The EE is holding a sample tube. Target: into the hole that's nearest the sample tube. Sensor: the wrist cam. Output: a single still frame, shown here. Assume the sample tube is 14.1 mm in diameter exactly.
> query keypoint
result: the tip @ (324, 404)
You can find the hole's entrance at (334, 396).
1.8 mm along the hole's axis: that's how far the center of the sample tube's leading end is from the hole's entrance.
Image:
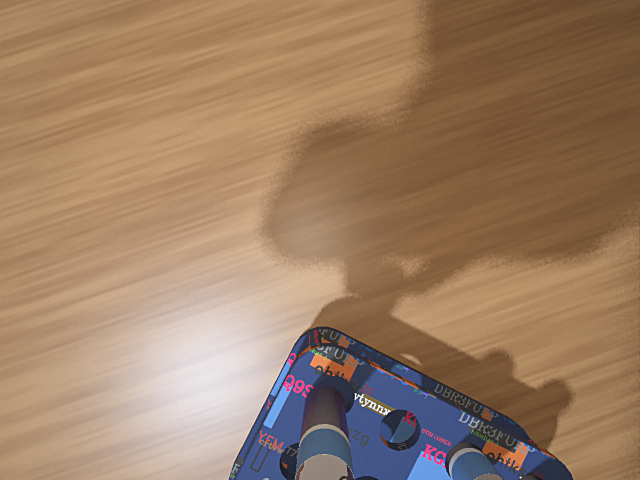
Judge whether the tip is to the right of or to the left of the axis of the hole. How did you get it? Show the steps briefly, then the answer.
Tip at (324, 404), hole at (334, 396)
Gap along the axis ≈ 1.8 mm
Pushed straight in, it lands at (324, 402)
Its miss has a component of 10.4 px to the left
Scale that way ≈ 2.8 px/mm
Offset = 10.4 / 2.8 = 3.7 mm
So: Left
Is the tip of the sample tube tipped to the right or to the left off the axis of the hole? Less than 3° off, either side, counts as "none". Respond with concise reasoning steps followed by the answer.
Tip at (324, 404)
50 mm back along its center line: (324, 469)
If it were straight, that would be at (331, 469)
The difference has a component of 7.1 px to the left
At about 3.98 px/mm, that's 7.1 / 3.98 = 1.8 mm
Its back end leans asin(1.8 / 50) = 2° that way, so its tip points to the right
So: none
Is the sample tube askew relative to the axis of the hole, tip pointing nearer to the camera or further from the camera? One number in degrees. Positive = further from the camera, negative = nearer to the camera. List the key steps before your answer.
If it were straight, the sample tube would be seen about 18° from end-on
It's seen about 18° from end-on
Its back end leans 18 - 18 = 0°
So: 0
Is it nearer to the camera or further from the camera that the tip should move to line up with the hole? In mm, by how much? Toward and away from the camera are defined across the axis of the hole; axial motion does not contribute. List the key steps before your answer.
Tip at (324, 404), hole at (334, 396)
Gap along the axis ≈ 1.8 mm
Pushed straight in, it lands at (324, 402)
Its miss has a component of 4.1 px further from the camera
Scale that way ≈ 2.8 px/mm
Offset = 4.1 / 2.8 = 1.5 mm
So: 1.5 mm nearer
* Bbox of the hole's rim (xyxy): [313, 376, 354, 417]
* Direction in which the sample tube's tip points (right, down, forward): [0.01, 0.01, 1.00]
